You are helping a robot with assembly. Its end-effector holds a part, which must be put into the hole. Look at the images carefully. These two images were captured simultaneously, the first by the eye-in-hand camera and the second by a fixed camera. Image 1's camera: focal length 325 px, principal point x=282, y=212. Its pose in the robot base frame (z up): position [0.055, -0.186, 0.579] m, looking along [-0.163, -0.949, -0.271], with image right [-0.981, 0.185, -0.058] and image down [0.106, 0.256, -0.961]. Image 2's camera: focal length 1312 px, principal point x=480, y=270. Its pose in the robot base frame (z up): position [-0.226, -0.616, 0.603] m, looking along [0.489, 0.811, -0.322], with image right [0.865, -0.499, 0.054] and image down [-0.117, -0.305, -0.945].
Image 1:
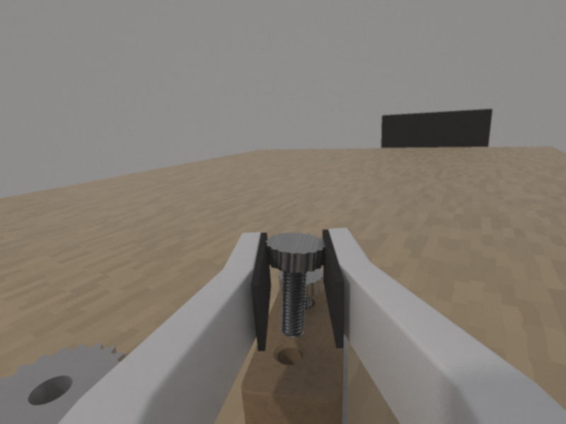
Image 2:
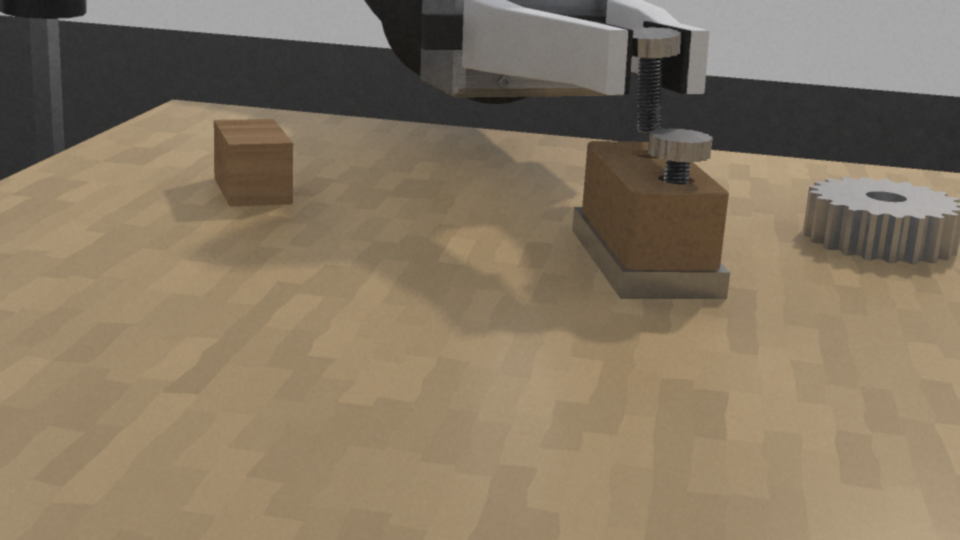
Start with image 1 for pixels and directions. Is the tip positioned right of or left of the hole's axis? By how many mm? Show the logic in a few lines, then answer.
Tip at x=292, y=331, hole at x=289, y=353
Gap along the axis ≈ 8.2 mm
Pushed straight in, it lands at x=293, y=351
Its miss has a component of 3.6 px right
Scale that way ≈ 2.9 px/mm
Offset = 3.6 / 2.9 = 1.2 mm
So: 1.2 mm right
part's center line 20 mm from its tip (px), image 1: x=294, y=277
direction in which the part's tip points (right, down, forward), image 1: [-0.03, 0.97, 0.26]
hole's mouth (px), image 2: x=648, y=154
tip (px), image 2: x=648, y=130
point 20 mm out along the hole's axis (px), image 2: x=654, y=94
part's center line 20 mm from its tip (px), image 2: x=650, y=70
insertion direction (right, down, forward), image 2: [-0.05, 0.95, 0.32]
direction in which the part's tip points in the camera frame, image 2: [0.02, 0.93, 0.36]
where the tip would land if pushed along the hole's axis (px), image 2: x=646, y=154

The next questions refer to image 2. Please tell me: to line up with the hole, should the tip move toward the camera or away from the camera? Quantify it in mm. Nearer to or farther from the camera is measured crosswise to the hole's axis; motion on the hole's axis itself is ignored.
1.1 mm away

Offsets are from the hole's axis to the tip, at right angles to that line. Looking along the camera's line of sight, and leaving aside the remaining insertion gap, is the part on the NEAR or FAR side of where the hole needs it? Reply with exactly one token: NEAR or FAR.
NEAR
